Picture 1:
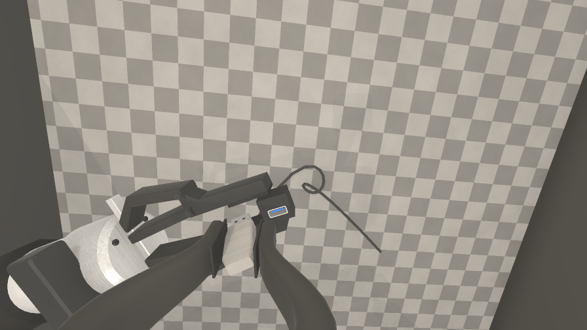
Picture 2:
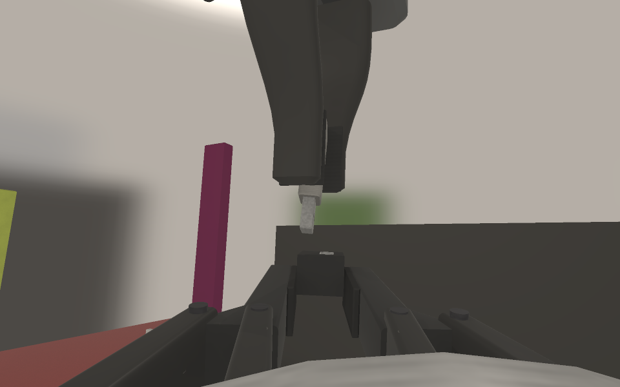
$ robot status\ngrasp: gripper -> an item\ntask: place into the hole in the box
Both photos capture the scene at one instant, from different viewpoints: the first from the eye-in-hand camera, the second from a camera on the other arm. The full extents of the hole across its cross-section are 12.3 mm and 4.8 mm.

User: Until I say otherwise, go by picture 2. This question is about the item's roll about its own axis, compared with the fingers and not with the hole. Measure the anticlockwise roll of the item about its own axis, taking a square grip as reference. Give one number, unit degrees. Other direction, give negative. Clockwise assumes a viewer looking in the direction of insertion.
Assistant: 19
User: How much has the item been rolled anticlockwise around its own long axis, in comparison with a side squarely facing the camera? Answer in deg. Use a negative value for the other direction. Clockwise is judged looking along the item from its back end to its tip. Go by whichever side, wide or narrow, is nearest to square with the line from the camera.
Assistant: -4
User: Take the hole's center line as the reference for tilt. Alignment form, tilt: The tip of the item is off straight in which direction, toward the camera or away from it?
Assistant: The tip is off straight by 10° toward the camera.
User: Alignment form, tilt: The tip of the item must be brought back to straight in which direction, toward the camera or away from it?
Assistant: The tip must be brought back 10° away from the camera.
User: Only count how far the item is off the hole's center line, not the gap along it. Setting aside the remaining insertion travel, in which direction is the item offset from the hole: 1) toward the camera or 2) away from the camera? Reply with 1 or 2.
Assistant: 1
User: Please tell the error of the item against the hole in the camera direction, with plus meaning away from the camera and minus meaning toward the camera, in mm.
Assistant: -21.5 mm
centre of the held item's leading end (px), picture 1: (241, 218)
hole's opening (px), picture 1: (277, 211)
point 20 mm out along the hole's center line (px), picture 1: (275, 227)
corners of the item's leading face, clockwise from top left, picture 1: (231, 219), (248, 212), (251, 217), (234, 224)
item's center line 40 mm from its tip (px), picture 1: (240, 257)
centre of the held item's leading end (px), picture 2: (306, 231)
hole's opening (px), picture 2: (326, 253)
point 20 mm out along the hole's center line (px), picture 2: (328, 207)
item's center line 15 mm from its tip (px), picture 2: (310, 193)
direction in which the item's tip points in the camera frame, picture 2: [-0.10, 0.96, -0.27]
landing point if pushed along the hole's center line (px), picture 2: (305, 256)
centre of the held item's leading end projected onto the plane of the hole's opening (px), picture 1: (244, 211)
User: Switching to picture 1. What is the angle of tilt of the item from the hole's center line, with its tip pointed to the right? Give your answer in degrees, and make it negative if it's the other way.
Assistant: -10
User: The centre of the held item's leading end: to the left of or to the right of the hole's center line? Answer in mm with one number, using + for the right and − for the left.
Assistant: -22.3
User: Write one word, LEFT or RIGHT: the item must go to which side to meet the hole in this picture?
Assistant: RIGHT
